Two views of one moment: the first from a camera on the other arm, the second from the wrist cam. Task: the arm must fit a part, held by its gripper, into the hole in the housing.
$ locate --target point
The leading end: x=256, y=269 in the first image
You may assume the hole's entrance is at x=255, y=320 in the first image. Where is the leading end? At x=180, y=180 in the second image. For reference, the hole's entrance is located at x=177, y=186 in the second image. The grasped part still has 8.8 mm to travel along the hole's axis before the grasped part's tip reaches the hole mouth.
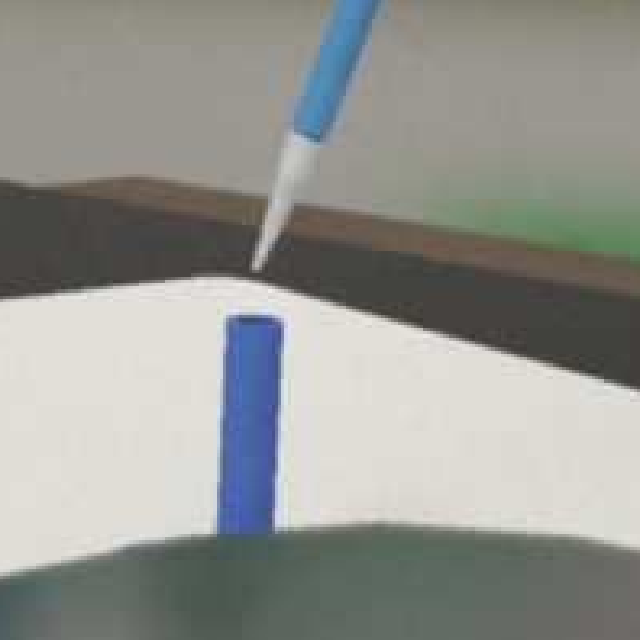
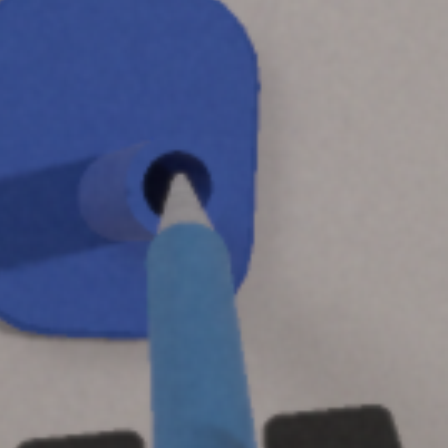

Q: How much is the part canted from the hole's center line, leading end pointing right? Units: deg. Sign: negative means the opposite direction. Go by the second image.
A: 7
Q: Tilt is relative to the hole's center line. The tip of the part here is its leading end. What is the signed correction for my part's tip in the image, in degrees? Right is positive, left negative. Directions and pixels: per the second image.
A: -7°
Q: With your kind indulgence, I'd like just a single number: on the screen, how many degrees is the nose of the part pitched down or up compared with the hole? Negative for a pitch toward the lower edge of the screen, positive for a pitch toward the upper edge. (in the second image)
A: +17°
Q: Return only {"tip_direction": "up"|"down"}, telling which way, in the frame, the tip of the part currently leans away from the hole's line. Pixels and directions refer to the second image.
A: {"tip_direction": "up"}
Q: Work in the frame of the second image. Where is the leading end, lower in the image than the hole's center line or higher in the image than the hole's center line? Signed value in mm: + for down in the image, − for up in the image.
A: 0
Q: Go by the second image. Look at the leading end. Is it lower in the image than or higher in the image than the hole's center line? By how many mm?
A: 0 mm
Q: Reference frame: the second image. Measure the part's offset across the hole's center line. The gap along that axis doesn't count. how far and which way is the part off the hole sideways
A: 1 mm left
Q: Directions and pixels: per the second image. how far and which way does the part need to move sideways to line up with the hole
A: 1 mm right
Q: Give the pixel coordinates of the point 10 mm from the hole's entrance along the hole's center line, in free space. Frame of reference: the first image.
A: x=258, y=260
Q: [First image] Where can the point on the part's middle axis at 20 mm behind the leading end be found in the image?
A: x=298, y=157
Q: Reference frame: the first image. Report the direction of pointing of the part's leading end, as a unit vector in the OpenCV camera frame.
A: [-0.36, 0.93, 0.13]
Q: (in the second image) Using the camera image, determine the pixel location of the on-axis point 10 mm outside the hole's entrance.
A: x=193, y=183
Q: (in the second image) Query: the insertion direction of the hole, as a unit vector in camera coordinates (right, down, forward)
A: [-0.17, 0.17, 0.97]
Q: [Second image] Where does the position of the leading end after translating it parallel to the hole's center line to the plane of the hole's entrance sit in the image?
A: x=166, y=182
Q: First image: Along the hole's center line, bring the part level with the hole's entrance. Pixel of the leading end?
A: x=253, y=321
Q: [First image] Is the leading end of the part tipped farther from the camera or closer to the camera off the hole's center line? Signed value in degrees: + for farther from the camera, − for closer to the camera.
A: 5
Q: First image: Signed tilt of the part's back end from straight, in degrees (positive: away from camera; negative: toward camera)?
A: -5°
